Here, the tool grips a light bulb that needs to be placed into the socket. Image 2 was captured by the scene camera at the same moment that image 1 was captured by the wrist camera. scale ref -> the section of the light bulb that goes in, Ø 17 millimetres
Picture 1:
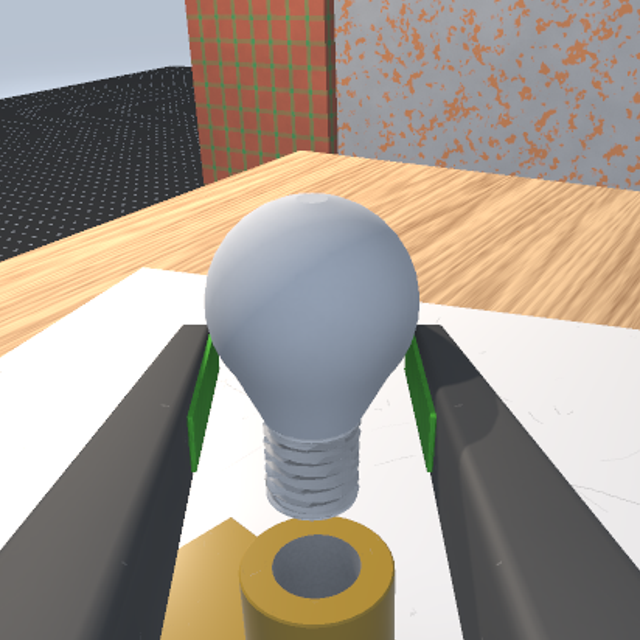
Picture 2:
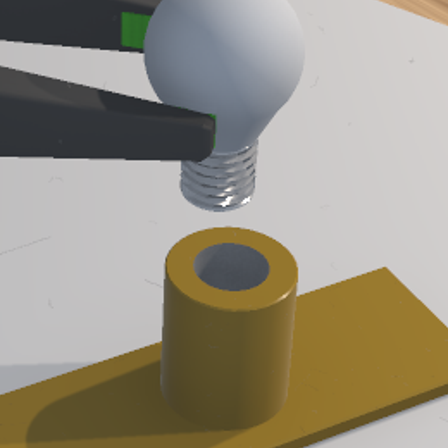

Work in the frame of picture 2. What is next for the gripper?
Swing the light bulb's back end 2.4 degrees away from the camera, pivoting on its leading end. Shift the light bulb 4.2 mm right and 0.8 mm towards the camera. Then push it straight in.
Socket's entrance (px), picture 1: (316, 564)
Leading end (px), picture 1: (311, 492)
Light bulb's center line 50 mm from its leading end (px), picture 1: (311, 224)
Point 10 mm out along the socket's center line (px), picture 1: (314, 524)
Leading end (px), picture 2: (217, 189)
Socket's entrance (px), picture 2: (231, 266)
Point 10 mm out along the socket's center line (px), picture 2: (233, 232)
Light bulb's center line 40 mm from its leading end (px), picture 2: (224, 40)
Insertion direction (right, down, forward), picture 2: [0.02, 0.84, 0.54]
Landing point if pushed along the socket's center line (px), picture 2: (213, 263)
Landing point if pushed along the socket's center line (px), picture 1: (316, 581)
